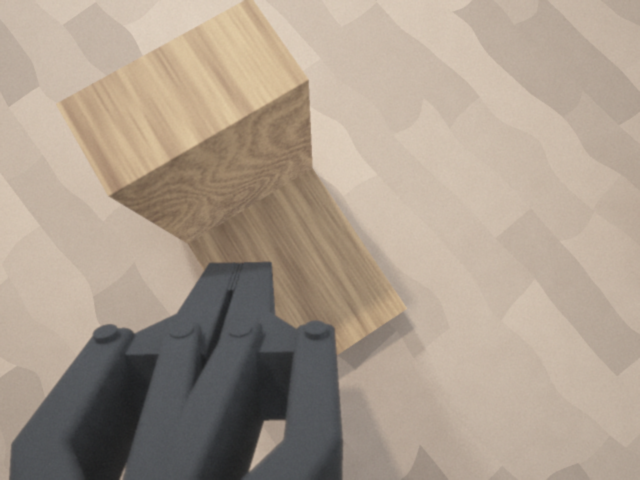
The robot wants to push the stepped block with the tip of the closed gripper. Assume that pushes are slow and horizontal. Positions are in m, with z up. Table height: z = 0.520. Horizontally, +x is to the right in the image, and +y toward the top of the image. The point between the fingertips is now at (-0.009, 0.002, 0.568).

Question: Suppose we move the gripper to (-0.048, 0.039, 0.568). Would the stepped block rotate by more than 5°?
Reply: Yes.

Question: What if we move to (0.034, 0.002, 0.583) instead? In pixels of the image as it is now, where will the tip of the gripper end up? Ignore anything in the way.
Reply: (405, 286)

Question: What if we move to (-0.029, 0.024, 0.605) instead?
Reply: (123, 173)

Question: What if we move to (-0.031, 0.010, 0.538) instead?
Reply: (198, 273)

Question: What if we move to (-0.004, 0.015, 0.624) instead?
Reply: (220, 188)

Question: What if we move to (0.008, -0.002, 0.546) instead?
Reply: (306, 308)

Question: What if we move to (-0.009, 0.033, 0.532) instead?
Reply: (262, 216)
